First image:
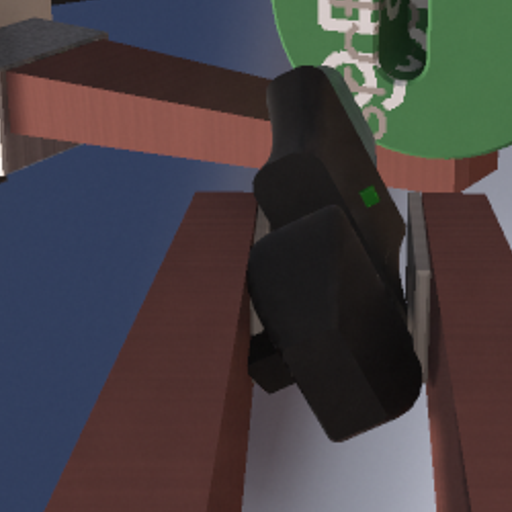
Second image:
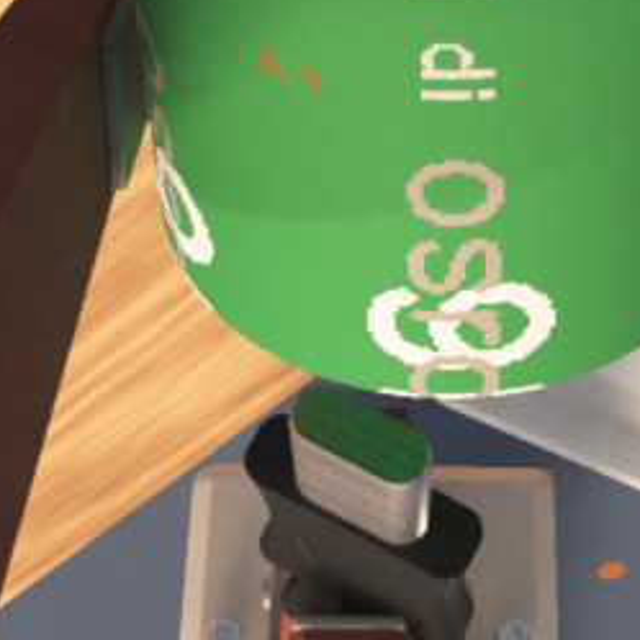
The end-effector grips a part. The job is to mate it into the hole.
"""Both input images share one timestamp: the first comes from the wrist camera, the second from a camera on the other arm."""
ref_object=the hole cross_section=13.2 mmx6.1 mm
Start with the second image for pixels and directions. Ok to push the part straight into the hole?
Not yet. Tilt the part's tail end 18° nearer to the camera, pivoting on its tip. Roll it 27° clockwise, as seen from its tail end. Move the part 2.7 mm to the right. Then slide it straight in.
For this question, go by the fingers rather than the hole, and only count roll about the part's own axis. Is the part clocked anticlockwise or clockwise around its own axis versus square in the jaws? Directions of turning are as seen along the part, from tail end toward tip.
Anticlockwise
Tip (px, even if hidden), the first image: [337, 113]
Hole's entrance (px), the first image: [401, 30]
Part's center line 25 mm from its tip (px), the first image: [336, 207]
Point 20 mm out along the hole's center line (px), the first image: [351, 76]
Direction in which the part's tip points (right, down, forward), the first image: [-0.01, -0.39, 0.92]
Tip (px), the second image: [360, 434]
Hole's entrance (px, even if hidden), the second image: [389, 205]
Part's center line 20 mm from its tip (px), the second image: [363, 516]
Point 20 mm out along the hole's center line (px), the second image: [394, 392]
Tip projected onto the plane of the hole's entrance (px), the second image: [350, 204]
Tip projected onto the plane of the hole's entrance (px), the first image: [401, 52]
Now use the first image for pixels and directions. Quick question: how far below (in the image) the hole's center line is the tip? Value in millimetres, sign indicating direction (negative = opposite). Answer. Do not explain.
2.7
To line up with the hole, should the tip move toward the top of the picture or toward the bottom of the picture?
Up
